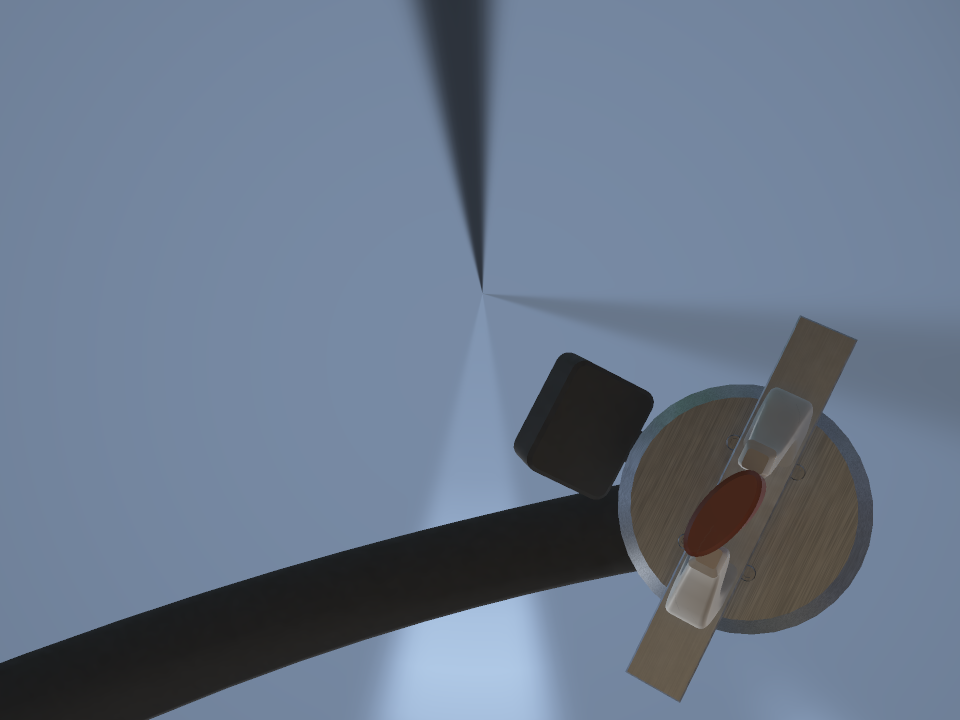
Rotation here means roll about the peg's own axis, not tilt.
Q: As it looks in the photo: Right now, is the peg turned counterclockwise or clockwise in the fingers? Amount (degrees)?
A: 14° clockwise
